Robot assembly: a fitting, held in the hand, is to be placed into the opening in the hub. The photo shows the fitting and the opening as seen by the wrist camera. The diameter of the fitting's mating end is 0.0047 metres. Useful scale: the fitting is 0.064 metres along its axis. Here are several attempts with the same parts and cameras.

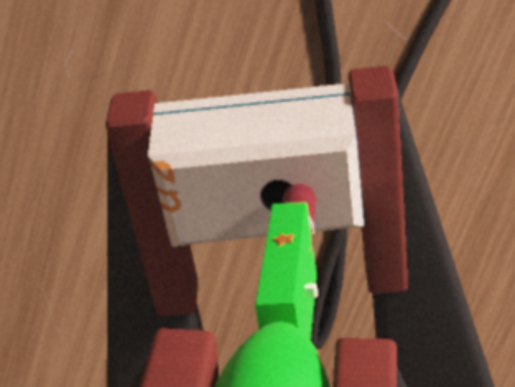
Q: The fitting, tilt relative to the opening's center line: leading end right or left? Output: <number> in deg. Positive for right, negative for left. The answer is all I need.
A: 5

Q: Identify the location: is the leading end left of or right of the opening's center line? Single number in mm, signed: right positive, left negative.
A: 3.0

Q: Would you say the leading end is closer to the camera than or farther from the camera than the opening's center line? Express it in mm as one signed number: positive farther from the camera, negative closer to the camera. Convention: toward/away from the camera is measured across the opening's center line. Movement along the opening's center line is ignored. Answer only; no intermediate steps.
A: 0.2
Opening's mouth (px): x=278, y=196
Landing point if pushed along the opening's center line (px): x=300, y=196
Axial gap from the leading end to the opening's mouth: 0.4 mm

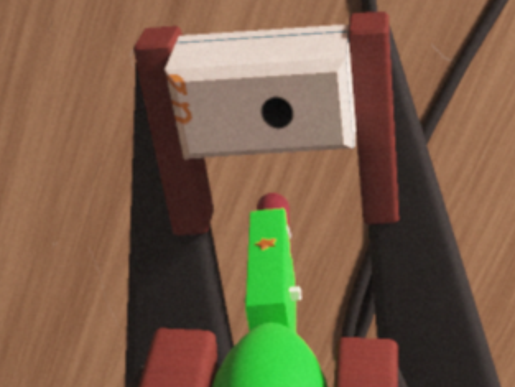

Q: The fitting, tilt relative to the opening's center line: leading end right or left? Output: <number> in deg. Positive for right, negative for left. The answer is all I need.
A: -4

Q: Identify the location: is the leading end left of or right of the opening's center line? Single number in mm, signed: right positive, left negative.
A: 1.9

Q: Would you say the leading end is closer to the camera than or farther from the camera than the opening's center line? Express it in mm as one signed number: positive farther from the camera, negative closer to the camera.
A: 1.8
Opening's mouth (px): x=277, y=112
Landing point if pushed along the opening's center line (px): x=286, y=126
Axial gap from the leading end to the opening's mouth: 27.1 mm
